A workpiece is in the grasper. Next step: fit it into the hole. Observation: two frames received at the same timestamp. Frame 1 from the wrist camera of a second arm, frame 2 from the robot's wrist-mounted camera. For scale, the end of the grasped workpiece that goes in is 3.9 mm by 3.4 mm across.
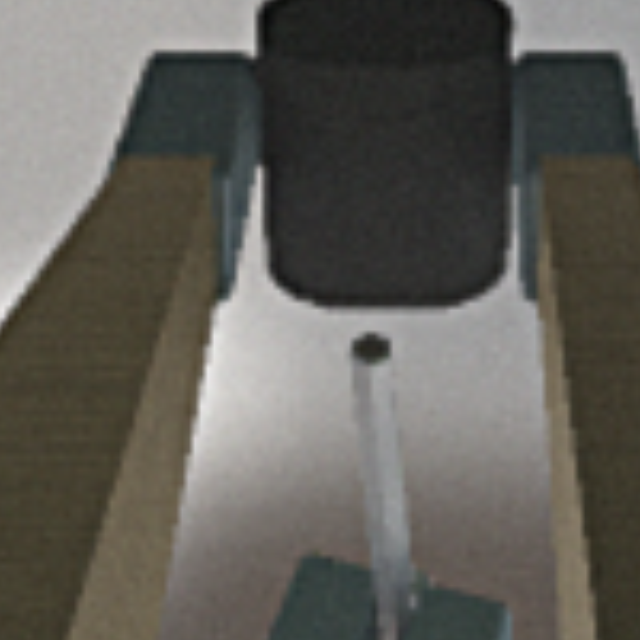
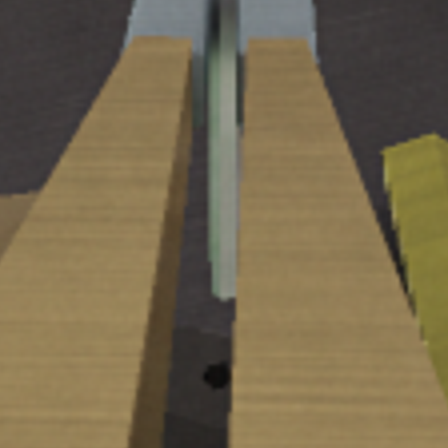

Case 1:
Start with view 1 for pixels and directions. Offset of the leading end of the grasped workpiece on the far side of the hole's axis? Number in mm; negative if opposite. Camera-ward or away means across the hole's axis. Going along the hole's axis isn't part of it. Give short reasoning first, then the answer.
View 1: tip at (370, 347), hole at (365, 265)
View 2: tip at (226, 290), hole at (218, 375)
Let g be the gap along the axis, d the offset away from view 1's camera, and s the offset to the right in view 1
s ≈ 0.3 mm
In view 1 it looks 6.6 mm out along the axis: 0.78 g - 0.63 d = 6.6
In view 2 it looks 9.6 mm out along the axis: 0.63 g + 0.71 d + 0.31 s = 9.6
Solving: g = 11.2 mm, d = 3.4 mm
So: 3.4
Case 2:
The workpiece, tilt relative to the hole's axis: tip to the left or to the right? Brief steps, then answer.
Tip at (370, 347)
30 mm back along its center line: (392, 569)
If it were straight, that would be at (375, 611)
The difference has a component of 18.5 px to the right
At about 10.88 px/mm, that's 18.5 / 10.88 = 1.7 mm
Its rear end leans asin(1.7 / 30) = 3° that way, so its tip points to the left
So: Left
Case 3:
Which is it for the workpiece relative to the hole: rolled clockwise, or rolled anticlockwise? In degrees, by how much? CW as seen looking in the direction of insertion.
Hard to tell from this view: probably between 17° clockwise and 17° anticlockwise. I'd look again from closer, or from another side.
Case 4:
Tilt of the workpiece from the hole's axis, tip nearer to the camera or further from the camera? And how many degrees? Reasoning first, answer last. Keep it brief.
Tip at (370, 347)
30 mm back along its center line: (392, 569)
If it were straight, that would be at (375, 611)
The difference has a component of 38.3 px further from the camera
At about 8.83 px/mm, that's 38.3 / 8.83 = 4.3 mm
Its rear end leans asin(4.3 / 30) = 8° that way, so its tip points nearer to the camera
So: Nearer, 8°
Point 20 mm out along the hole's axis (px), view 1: (368, 457)
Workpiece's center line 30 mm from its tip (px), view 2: (225, 82)
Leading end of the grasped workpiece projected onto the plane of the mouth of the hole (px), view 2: (226, 353)
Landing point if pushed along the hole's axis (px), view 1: (368, 239)
